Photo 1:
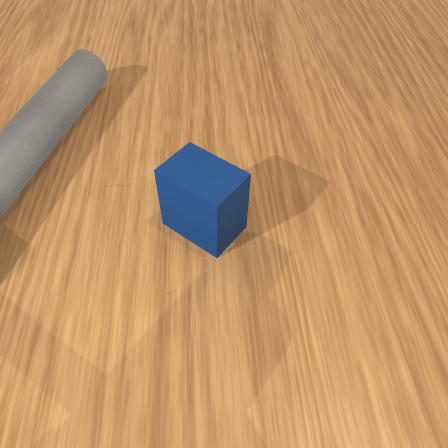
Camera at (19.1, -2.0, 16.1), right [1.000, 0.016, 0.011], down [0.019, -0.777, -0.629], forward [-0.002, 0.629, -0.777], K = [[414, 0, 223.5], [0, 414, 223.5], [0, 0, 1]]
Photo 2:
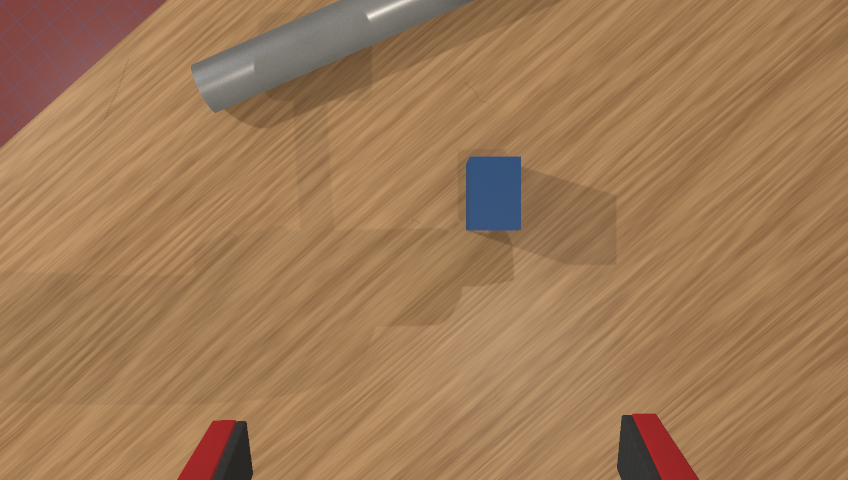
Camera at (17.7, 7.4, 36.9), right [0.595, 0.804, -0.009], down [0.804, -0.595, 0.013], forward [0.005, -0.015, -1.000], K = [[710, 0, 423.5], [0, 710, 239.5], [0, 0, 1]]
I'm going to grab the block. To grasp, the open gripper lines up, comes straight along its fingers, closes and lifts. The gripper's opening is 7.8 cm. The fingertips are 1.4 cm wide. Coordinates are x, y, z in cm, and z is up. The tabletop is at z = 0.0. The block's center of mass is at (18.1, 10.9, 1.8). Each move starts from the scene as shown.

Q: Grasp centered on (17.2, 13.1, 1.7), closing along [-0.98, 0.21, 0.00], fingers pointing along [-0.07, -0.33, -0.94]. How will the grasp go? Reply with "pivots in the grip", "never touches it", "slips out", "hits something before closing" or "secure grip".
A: slips out

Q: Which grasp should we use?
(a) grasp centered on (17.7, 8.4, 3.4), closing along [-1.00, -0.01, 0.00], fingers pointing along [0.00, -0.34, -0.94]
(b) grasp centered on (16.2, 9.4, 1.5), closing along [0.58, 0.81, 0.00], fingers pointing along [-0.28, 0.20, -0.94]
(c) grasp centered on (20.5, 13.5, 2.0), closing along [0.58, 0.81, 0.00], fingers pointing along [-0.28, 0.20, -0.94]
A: (b)

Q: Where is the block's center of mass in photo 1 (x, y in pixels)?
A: (203, 200)
